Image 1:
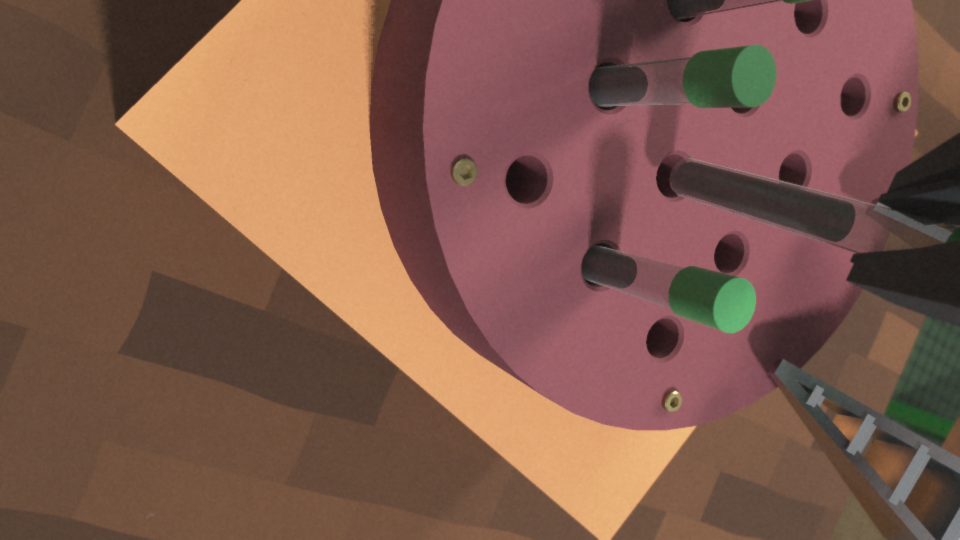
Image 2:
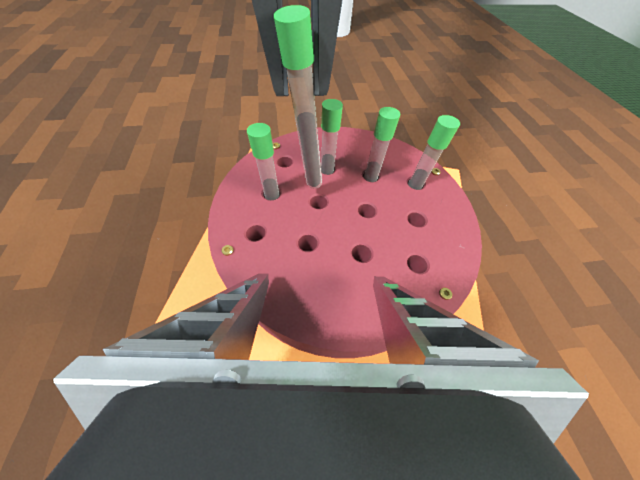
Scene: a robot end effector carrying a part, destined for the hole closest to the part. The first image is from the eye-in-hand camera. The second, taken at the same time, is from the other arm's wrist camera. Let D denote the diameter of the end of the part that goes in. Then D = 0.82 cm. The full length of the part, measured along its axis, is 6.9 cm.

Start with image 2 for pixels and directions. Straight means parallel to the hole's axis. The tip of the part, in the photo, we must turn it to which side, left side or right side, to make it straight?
left

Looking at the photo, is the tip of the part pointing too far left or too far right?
It's pointing too far right.

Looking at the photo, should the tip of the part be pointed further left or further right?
It should be pointed further left.

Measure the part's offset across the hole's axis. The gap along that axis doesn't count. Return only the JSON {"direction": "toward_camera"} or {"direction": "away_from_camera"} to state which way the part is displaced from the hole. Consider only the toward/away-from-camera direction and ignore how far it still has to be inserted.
{"direction": "away_from_camera"}

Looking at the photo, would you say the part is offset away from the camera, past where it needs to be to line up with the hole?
Yes

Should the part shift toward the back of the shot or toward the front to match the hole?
Toward the front

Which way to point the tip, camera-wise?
Toward the camera.

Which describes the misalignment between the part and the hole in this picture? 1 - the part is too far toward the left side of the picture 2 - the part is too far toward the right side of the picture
1

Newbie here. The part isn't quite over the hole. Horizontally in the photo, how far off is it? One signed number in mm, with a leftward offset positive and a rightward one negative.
+2.6 mm
